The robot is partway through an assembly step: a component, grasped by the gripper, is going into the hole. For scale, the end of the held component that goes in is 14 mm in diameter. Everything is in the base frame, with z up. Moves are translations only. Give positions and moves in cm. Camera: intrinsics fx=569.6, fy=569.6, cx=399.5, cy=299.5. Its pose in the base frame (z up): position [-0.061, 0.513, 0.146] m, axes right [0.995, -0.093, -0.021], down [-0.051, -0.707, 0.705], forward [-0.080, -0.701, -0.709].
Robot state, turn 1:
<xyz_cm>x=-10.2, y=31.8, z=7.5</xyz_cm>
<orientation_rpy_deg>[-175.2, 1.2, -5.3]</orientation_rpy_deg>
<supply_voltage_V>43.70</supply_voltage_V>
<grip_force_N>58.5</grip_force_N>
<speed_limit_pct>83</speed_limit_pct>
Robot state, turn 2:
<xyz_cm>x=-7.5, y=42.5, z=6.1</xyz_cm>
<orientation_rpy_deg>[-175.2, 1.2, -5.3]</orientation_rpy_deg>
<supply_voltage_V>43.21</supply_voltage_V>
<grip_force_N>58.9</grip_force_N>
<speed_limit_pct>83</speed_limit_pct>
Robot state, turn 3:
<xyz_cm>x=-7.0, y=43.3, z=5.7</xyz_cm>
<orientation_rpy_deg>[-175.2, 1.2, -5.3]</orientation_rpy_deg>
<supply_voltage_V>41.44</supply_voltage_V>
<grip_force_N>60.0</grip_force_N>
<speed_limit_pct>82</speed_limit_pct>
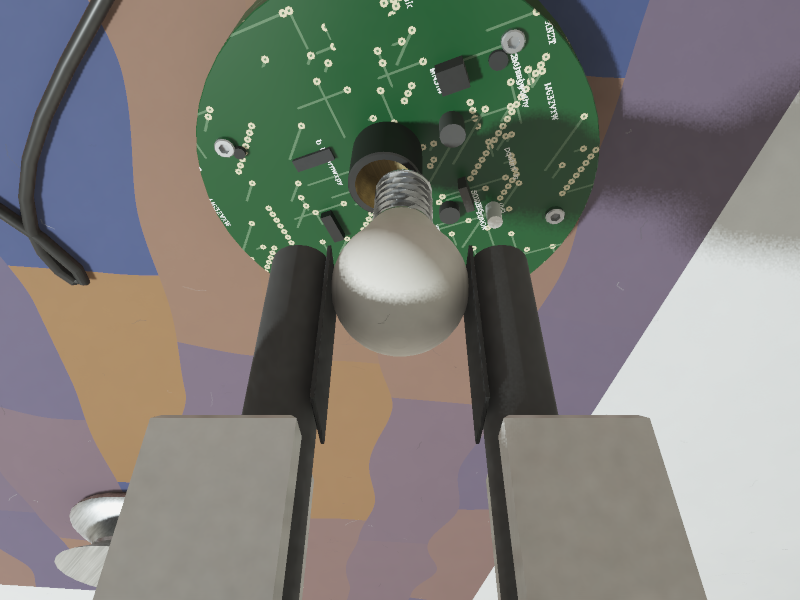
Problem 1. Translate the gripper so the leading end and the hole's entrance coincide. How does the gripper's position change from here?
x=-0.5, y=0.0, z=-0.2
